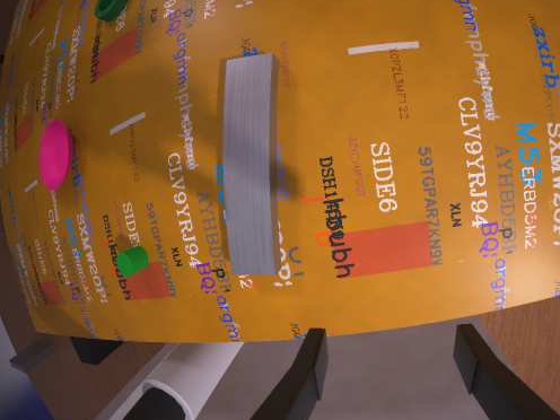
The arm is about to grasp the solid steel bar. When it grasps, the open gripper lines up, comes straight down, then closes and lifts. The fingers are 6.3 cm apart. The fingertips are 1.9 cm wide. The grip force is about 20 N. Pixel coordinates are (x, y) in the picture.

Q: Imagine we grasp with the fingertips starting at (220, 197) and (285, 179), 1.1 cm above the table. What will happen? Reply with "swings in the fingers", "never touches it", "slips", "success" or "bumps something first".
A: swings in the fingers
